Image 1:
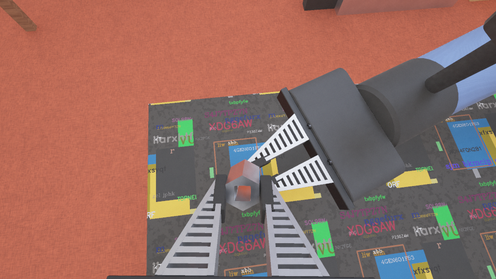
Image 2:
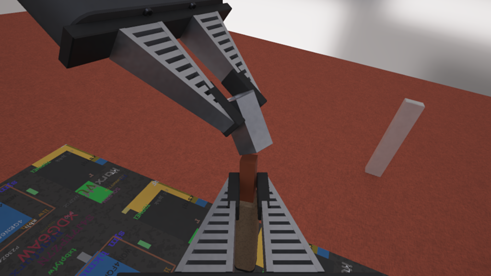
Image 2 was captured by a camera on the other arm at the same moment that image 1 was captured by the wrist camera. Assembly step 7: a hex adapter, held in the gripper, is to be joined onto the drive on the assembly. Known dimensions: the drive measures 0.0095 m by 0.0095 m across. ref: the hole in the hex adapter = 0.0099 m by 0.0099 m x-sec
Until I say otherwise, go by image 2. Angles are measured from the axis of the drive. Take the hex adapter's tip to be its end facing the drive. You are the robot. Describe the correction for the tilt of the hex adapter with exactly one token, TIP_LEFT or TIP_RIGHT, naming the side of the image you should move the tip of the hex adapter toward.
TIP_LEFT
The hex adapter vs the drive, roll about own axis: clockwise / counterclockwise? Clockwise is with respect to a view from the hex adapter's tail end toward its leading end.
clockwise
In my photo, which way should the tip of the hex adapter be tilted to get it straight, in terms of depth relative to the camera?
Away from the camera
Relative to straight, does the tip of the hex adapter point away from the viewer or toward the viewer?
toward
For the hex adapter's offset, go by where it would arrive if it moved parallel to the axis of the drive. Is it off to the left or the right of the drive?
right
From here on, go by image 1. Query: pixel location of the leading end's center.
[245, 174]
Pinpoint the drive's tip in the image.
[247, 180]
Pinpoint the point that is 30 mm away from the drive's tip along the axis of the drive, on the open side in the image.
[248, 176]
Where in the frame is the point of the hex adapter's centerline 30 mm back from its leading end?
[242, 192]
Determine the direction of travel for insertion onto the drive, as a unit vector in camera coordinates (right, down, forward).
[-0.03, 0.23, 0.97]
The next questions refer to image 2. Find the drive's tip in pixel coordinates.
[248, 158]
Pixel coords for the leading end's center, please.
[255, 146]
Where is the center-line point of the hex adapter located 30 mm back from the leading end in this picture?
[237, 98]
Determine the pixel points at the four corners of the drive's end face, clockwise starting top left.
[243, 152], [258, 155], [254, 164], [239, 161]
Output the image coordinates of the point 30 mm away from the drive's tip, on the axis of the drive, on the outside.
[250, 114]
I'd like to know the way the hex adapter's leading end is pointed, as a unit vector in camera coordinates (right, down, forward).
[0.35, 0.90, 0.26]
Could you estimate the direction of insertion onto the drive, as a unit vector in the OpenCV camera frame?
[-0.02, 0.84, 0.54]
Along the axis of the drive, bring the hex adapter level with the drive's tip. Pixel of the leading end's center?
[255, 158]
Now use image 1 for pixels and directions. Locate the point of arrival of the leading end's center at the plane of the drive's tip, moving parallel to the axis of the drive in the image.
[245, 175]
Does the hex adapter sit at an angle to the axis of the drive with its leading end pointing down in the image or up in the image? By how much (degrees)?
up, 27°
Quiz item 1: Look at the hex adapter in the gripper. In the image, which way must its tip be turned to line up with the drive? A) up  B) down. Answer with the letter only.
B
